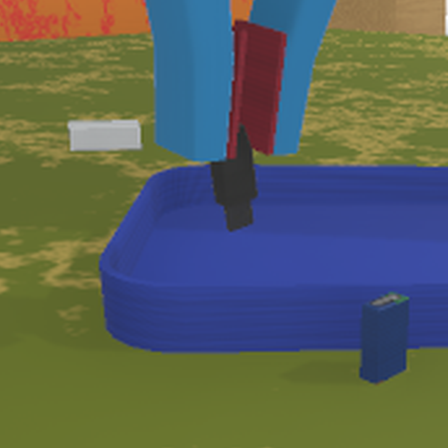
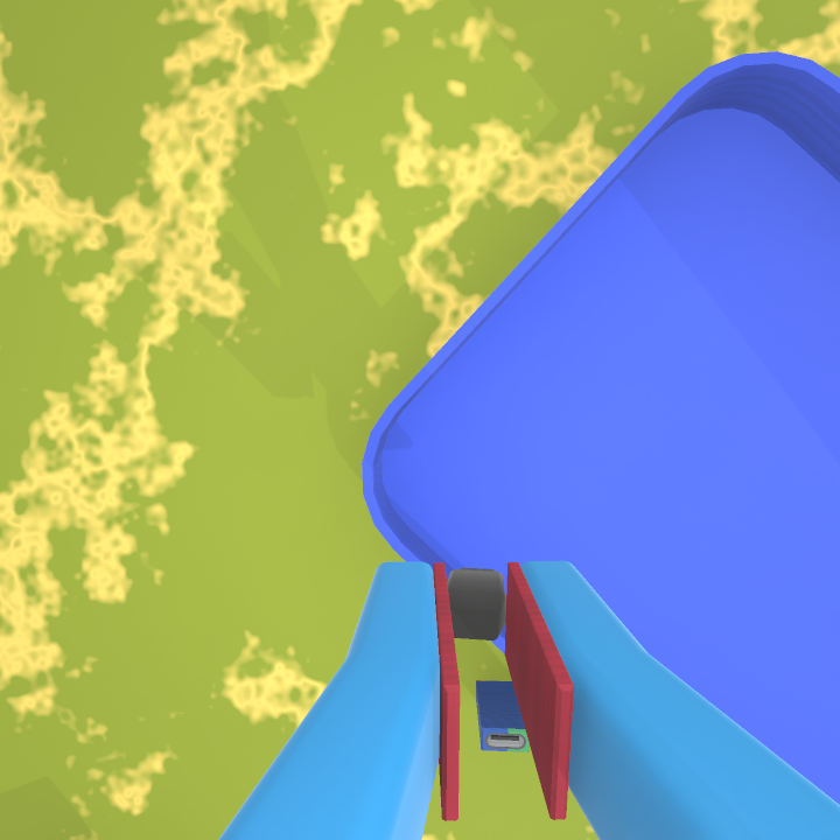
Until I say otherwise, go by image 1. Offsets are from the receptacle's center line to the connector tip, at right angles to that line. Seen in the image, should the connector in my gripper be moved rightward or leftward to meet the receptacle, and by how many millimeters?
Rightward, 35.9 mm
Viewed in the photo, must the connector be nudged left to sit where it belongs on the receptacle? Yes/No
No
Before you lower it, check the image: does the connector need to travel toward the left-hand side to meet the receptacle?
No
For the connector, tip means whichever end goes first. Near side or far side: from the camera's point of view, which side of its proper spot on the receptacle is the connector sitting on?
Far side
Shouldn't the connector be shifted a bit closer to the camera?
Yes
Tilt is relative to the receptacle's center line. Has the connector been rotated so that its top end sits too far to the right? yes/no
no
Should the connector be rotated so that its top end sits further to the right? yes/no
yes
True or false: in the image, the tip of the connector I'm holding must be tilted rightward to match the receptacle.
False
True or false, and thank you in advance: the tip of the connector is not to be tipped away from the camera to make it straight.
True
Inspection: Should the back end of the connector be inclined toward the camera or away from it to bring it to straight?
The back end should be inclined 2° away from the camera.
